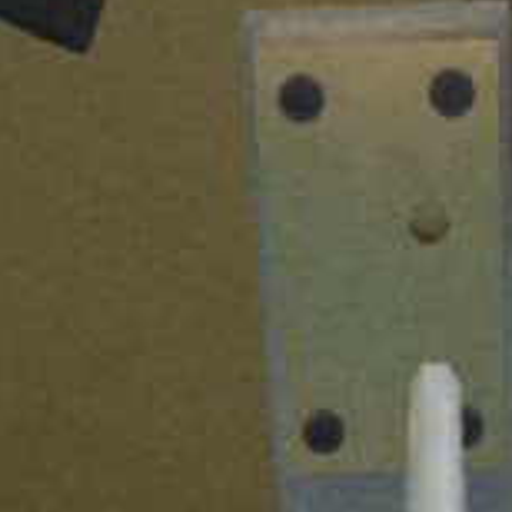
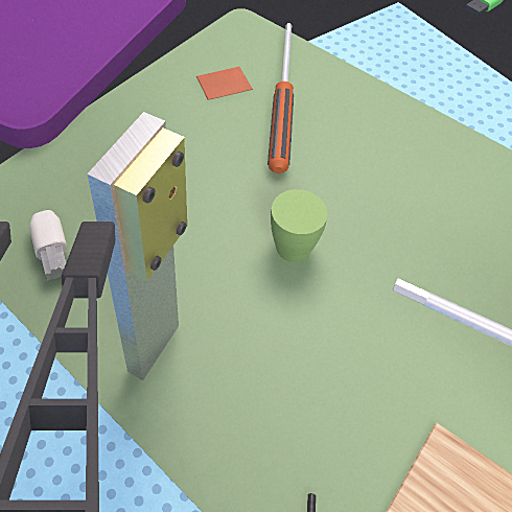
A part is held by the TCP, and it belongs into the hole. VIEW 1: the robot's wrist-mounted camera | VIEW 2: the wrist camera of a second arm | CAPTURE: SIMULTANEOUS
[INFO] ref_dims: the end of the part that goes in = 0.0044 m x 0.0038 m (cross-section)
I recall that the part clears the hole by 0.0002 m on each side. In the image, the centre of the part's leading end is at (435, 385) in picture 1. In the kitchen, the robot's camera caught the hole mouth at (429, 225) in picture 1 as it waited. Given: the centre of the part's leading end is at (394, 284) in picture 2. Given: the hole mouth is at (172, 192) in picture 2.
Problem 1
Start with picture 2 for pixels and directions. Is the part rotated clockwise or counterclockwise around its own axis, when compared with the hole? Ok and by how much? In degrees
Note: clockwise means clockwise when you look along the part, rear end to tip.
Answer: 2° clockwise
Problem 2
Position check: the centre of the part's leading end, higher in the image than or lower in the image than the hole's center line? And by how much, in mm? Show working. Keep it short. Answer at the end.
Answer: Tip at (394, 284), hole at (172, 192)
Gap along the axis ≈ 79.5 mm
Pushed straight in, it lands at (173, 183)
Its miss has a component of 9.2 px up in the image
Scale that way ≈ 2.87 px/mm
Offset = 9.2 / 2.87 = 3.2 mm
Answer: 3.2 mm higher
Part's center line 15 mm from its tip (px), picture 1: (435, 438)
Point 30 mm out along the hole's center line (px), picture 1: (428, 290)
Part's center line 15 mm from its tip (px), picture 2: (443, 306)
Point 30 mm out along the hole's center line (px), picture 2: (248, 228)
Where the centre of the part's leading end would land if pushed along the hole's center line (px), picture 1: (435, 186)
